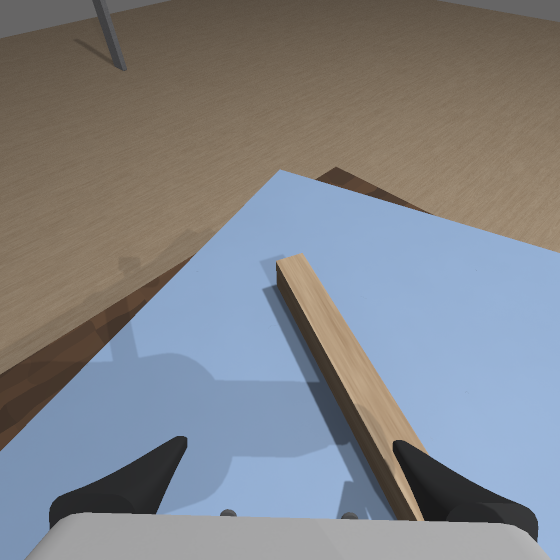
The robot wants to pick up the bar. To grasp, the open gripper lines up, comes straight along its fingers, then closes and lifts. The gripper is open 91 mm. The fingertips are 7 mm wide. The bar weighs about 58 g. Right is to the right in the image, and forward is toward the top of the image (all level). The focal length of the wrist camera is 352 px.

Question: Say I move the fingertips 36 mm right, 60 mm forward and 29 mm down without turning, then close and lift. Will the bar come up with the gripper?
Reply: Yes

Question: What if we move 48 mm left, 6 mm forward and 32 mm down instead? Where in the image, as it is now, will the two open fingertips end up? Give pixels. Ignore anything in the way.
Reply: (110, 449) and (283, 452)

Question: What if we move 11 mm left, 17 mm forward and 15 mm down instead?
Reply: (178, 415) and (357, 418)

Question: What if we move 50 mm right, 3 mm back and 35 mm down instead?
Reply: (297, 468) and (476, 472)

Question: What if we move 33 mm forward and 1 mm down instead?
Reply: (198, 374) and (378, 377)

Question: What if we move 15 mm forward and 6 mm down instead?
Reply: (195, 413) and (383, 416)
